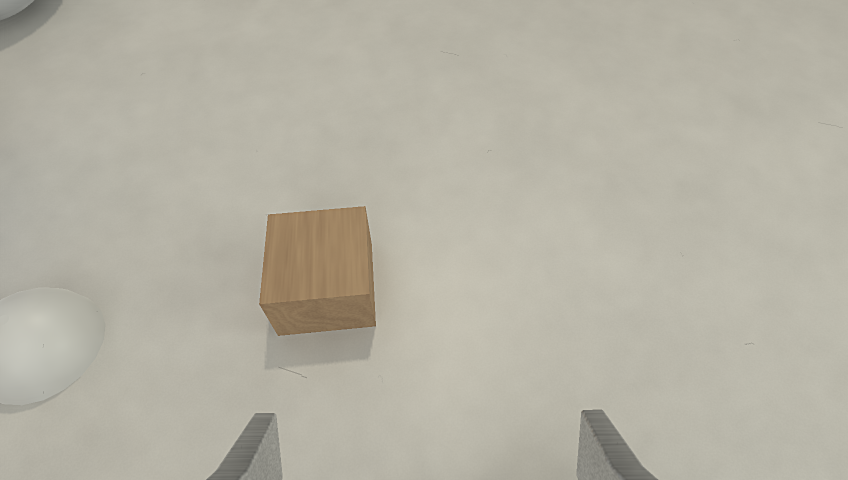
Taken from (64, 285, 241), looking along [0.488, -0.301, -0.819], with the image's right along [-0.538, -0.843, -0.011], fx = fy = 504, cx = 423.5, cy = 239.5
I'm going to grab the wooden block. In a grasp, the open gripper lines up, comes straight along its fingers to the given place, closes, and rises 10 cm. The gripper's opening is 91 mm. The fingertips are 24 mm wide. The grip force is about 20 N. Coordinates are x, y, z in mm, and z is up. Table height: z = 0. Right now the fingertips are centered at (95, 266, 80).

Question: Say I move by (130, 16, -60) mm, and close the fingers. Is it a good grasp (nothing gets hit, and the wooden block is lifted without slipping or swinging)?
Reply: No.

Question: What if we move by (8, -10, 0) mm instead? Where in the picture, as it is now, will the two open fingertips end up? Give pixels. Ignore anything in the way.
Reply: (297, 407) and (583, 404)

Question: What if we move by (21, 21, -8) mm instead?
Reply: (199, 433) and (479, 431)

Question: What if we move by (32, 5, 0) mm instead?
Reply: (226, 370) and (500, 367)

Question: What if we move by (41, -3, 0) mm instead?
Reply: (241, 336) and (504, 333)

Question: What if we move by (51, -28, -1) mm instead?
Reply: (295, 282) and (540, 279)
